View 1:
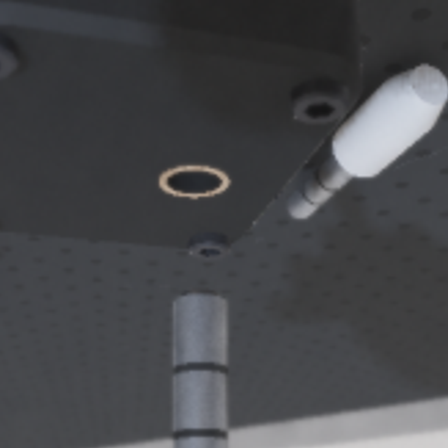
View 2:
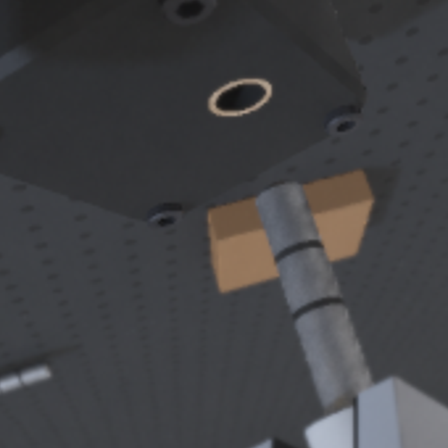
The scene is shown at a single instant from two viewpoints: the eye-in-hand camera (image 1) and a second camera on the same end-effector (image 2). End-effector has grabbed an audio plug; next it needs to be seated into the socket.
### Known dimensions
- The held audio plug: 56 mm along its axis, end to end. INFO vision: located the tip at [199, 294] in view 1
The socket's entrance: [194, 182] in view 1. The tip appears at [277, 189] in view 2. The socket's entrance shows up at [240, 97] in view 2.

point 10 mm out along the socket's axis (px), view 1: [194, 258]
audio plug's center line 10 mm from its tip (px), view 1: [200, 376]
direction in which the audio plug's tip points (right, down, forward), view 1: [-0.01, -0.96, 0.29]
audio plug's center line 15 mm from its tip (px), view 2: [313, 296]
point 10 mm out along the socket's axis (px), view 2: [262, 161]
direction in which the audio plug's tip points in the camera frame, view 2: [-0.34, -0.86, 0.37]
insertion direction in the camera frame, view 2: [-0.33, -0.86, 0.38]
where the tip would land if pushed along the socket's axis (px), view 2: [245, 95]
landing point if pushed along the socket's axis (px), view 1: [199, 183]
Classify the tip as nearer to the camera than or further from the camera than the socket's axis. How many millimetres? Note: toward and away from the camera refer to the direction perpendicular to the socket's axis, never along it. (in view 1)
0.3 mm further
